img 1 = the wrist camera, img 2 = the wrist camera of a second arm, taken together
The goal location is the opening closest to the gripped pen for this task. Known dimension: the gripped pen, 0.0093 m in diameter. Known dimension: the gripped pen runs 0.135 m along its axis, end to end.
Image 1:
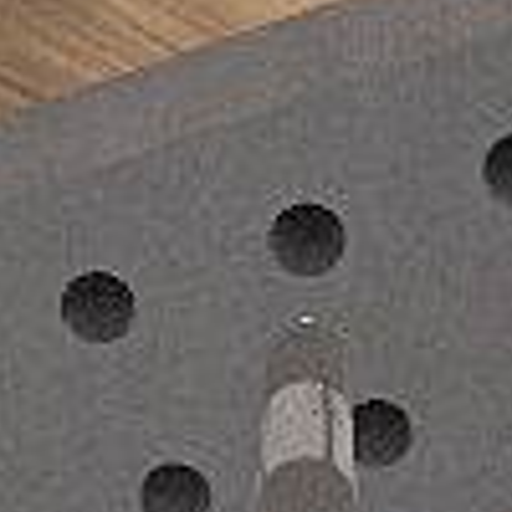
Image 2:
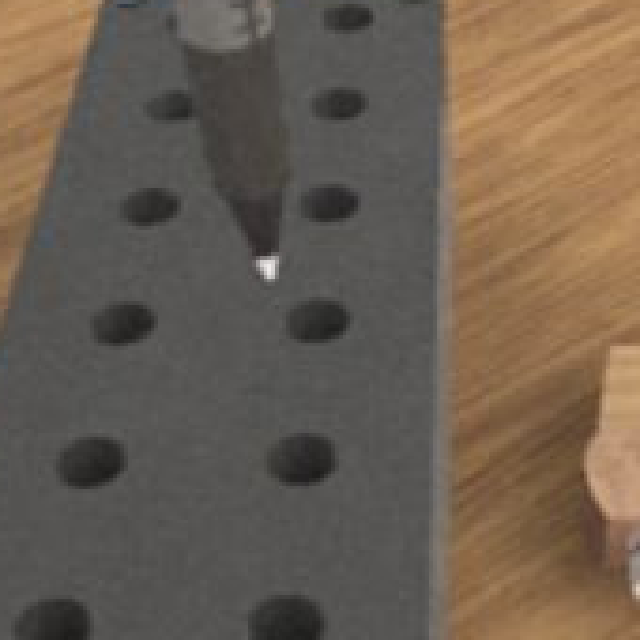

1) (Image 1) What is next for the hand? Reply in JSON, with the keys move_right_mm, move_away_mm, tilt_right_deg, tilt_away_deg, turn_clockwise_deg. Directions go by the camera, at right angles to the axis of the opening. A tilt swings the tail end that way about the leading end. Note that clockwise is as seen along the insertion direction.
{"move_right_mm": 0.0, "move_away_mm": 0.0, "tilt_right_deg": 0, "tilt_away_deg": 0, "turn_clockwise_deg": 0}
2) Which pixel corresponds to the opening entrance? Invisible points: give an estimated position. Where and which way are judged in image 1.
[307, 240]
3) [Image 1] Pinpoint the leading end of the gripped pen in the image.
[307, 321]
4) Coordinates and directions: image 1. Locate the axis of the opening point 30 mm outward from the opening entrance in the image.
[307, 323]
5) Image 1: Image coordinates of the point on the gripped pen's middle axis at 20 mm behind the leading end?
[307, 388]
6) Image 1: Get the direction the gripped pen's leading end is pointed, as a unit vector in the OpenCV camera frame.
[0.00, -0.44, 0.90]
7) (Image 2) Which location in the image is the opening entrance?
[302, 459]
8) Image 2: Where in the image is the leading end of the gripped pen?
[269, 276]
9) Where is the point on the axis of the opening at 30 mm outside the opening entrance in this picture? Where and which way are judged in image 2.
[269, 272]
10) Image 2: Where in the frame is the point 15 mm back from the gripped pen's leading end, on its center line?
[248, 159]
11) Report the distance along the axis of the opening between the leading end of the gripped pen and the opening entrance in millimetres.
29.4 mm
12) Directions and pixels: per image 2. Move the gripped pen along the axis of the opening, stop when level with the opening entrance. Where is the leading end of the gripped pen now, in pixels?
[302, 459]
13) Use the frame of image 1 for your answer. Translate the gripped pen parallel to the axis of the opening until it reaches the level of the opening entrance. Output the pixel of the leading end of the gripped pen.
[307, 240]
